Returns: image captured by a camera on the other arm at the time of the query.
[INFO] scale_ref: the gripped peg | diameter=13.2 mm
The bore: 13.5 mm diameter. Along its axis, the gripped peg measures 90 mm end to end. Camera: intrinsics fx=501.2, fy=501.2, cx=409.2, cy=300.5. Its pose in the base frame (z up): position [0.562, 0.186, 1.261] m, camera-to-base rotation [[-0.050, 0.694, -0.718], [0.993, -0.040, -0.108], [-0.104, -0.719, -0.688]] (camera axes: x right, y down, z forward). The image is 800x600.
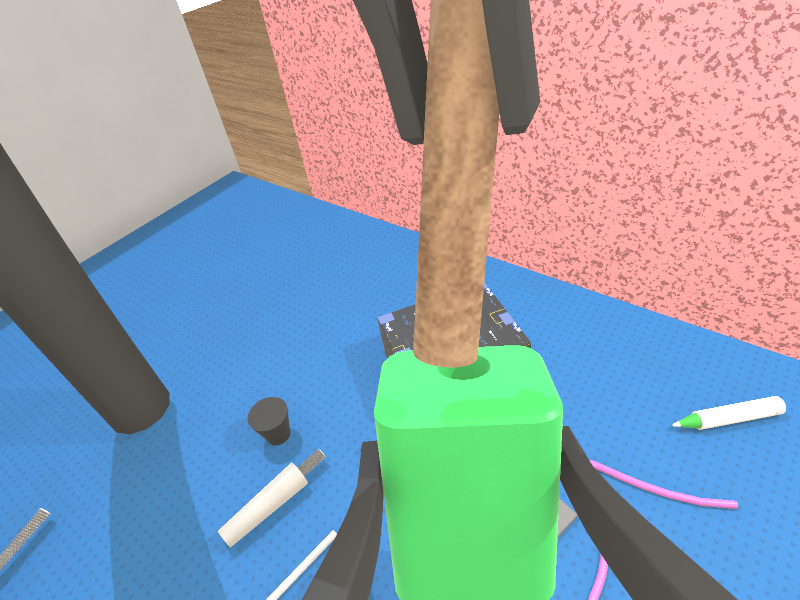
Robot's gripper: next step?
Tilt the gripped peg's rear end 7° to the left and 6° nearer to the camera, pivoting on its tip. Move the gripped peg 4.0 mm to the right and 20.3 mm further from the camera. Then slide it straight in.

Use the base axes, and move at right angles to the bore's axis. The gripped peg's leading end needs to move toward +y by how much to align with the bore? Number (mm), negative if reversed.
+3.5

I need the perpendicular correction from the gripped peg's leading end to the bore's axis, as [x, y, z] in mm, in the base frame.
[-18.9, 3.5, -7.6]

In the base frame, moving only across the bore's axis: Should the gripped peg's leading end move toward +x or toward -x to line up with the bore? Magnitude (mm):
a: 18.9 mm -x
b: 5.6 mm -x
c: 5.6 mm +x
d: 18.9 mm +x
a

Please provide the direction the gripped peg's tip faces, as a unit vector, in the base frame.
[0.47, -0.11, -0.88]
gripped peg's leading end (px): (445, 354)
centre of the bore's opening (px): (463, 365)
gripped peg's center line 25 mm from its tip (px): (453, 232)
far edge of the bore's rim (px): (462, 353)
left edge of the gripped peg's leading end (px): (413, 352)
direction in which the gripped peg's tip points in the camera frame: [-0.04, 0.96, 0.28]

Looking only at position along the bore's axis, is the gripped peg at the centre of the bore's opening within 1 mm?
no
